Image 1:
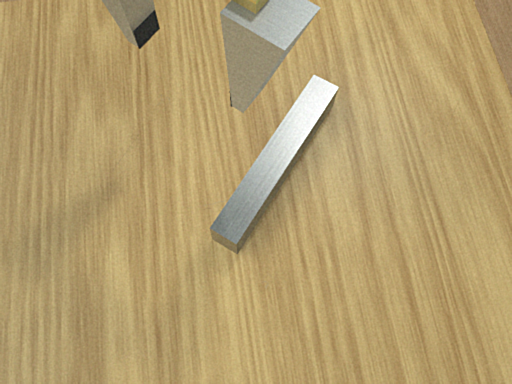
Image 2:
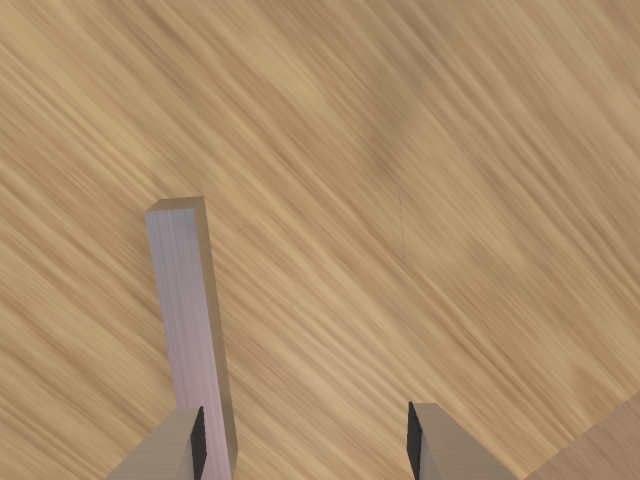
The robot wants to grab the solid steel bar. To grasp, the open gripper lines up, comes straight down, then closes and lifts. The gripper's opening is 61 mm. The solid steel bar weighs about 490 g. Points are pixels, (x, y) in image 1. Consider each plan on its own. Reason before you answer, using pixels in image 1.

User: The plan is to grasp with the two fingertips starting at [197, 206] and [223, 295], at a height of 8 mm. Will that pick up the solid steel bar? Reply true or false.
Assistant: Way in: clear.
The fingers overlap it by 16 mm from their tips.
They only catch its edge, so the first finger pushes it aside.
Answer: false

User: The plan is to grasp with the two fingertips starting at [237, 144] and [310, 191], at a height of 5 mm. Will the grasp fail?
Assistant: Way in: clear.
The fingers overlap it by 19 mm from their tips.
Width at the pads: 20 mm
Once gripped, the pads press on it head-on.
Weight: about 490 g
Center of mass: [276, 161], 2 mm horizontally from the middle of where it's gripped
The pads can hold that.
Answer: No.

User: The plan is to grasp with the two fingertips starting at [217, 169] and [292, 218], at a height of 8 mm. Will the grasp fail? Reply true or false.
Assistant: Way in: clear.
The fingers overlap it by 17 mm from their tips.
Width at the pads: 20 mm
Once gripped, the pads press on it head-on.
Weight: about 490 g
Center of mass: [276, 161], 26 mm horizontally from the middle of where it's gripped
The pads can hold that.
Answer: false

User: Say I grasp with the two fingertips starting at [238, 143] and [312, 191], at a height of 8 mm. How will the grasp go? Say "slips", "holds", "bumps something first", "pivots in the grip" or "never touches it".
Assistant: Way in: clear.
The fingers overlap it by 16 mm from their tips.
Width at the pads: 20 mm
Once gripped, the pads press on it head-on.
Weight: about 490 g
Center of mass: [276, 161], 3 mm horizontally from the middle of where it's gripped
The pads can hold that.
Answer: holds

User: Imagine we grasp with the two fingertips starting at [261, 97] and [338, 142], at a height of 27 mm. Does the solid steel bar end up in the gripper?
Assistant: Way in: clear.
Between the pads: nothing. They close 3 mm short of it.
Answer: No.
